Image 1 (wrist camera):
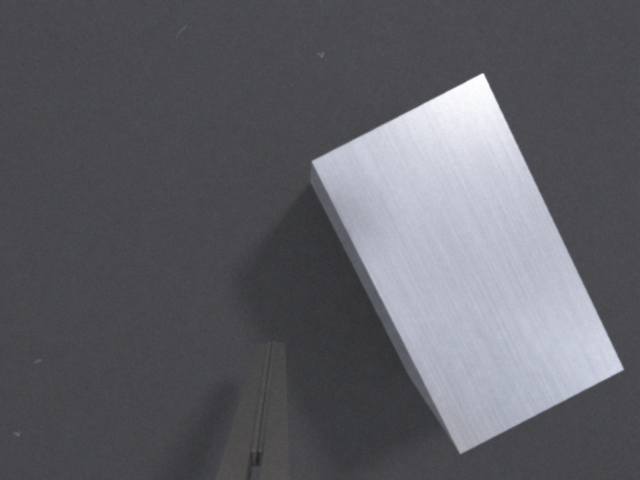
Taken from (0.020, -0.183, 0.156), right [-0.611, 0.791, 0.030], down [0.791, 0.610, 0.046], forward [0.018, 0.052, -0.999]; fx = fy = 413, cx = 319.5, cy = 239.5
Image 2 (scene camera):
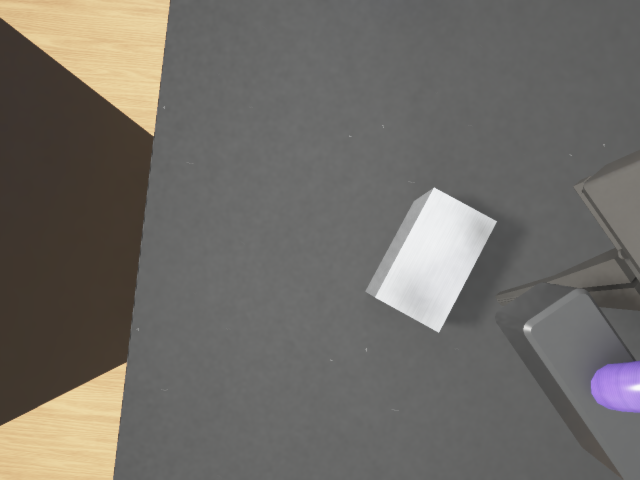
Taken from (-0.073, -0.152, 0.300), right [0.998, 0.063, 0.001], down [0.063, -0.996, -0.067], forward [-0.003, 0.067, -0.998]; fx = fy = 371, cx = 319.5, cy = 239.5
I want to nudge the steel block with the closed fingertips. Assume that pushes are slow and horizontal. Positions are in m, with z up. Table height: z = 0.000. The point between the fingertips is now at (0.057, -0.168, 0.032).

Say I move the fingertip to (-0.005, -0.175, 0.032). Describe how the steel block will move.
It slides, and turns clockwise by about 25° (seen from above).

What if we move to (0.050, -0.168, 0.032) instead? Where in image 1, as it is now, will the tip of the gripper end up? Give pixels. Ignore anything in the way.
(287, 332)

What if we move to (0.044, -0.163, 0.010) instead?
(311, 309)
